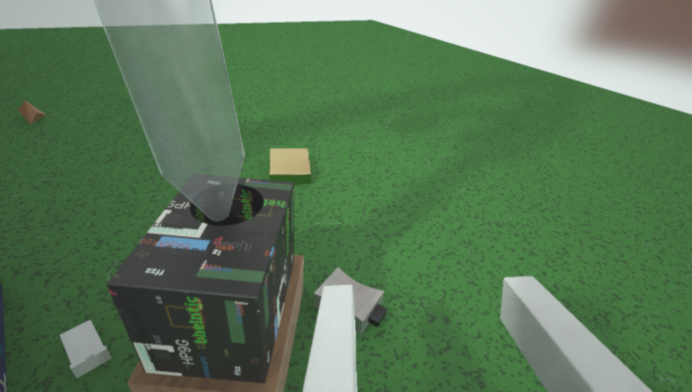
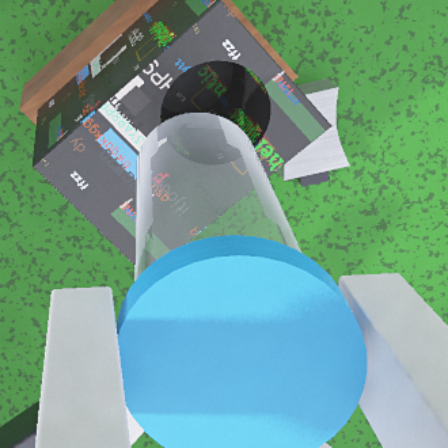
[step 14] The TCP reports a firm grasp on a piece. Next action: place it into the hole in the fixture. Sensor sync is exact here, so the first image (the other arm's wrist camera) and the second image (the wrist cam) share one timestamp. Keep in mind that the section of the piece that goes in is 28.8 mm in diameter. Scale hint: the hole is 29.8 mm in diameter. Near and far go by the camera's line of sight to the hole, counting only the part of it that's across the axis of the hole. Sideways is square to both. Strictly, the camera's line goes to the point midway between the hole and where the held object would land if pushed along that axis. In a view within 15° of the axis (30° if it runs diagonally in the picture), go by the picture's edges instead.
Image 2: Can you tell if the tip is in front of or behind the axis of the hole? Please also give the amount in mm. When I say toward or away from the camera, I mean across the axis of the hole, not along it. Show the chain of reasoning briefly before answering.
Image 2: tip at (189, 135), hole at (215, 114)
Image 1: tip at (219, 215), hole at (227, 203)
Let g be the gap along the axis, d the offset away from image 2's camera, and s the offset to the right in image 2
s ≈ -9.0 mm
In image 2 it looks 1.4 mm out along the axis: 0.37 g + 0.93 d + 0.06 s = 1.4
In image 1 it looks -4.4 mm out along the axis: 0.82 g - 0.33 d + 0.47 s = -4.4
Solving: g = 0.5 mm, d = 1.9 mm
Answer: behind, 1.9 mm
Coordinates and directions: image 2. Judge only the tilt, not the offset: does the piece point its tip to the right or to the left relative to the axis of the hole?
right
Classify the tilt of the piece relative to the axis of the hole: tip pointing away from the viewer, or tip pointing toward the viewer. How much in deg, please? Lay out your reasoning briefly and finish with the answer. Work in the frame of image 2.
Tip at (189, 135)
50 mm back along its center line: (205, 212)
If it were straight, that would be at (229, 218)
The difference has a component of 16.1 px toward the viewer
At about 4.36 px/mm, that's 16.1 / 4.36 = 3.7 mm
Its rear end leans asin(3.7 / 50) = 4° that way, so its tip points away from the viewer
Answer: away, 4°
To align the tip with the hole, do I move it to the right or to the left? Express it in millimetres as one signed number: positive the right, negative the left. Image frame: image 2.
9.0
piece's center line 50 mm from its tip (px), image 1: (183, 94)
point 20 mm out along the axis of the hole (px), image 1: (222, 161)
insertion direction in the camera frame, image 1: [-0.08, 0.82, 0.56]
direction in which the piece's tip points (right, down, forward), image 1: [0.01, 0.80, 0.61]
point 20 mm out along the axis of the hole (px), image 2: (232, 139)
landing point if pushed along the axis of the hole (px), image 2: (189, 135)
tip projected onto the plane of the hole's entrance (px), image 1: (219, 216)
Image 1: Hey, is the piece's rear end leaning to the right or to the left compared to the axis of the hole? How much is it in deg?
left, 6°
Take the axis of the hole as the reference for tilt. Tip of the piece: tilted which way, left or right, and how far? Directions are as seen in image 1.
6° to the right
